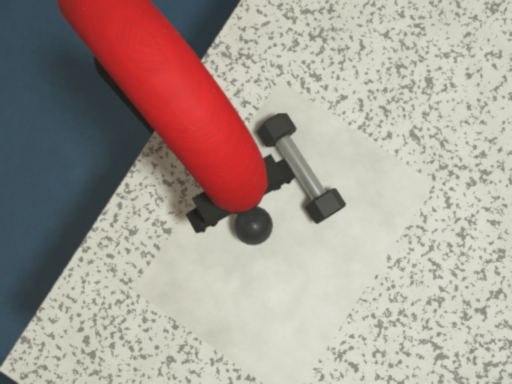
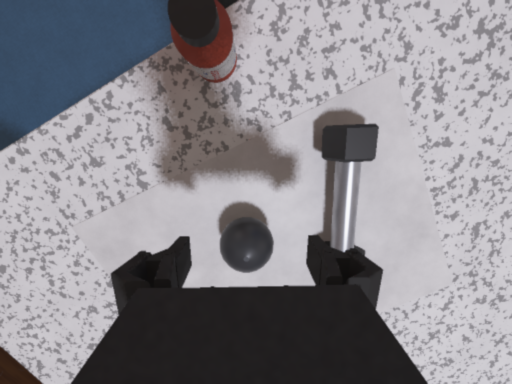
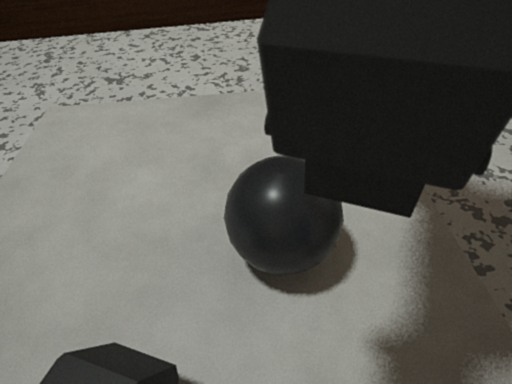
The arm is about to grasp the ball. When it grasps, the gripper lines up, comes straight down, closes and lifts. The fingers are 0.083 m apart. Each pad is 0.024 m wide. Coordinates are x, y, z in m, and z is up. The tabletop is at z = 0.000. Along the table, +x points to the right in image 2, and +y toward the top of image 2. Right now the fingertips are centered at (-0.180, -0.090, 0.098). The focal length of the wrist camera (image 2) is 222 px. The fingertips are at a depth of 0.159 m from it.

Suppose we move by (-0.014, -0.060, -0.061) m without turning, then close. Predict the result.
It slips out as the fingers close.

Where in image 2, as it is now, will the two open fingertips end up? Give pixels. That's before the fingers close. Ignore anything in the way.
(196, 271) and (275, 270)

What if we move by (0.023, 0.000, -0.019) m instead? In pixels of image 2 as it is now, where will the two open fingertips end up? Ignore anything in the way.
(225, 238) and (328, 237)

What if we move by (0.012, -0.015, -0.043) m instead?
(217, 240) and (307, 239)

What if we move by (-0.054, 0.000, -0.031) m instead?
(134, 232) and (234, 231)

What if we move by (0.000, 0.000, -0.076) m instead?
(209, 212) and (288, 212)
